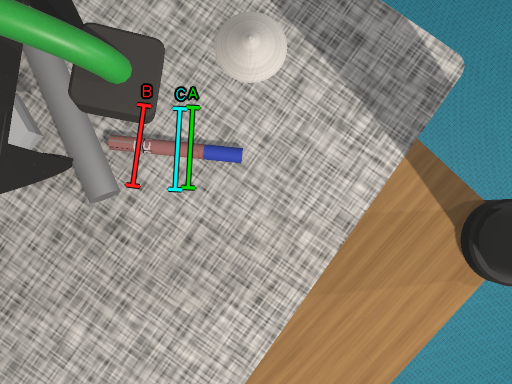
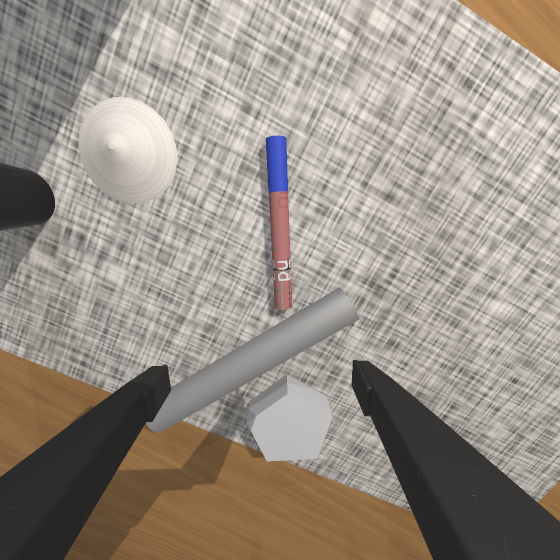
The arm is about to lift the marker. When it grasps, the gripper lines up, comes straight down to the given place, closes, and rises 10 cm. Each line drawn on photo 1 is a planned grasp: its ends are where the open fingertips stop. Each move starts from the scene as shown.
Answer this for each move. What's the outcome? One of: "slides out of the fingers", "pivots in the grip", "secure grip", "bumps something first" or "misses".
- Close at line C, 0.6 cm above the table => secure grip
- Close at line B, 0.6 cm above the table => secure grip
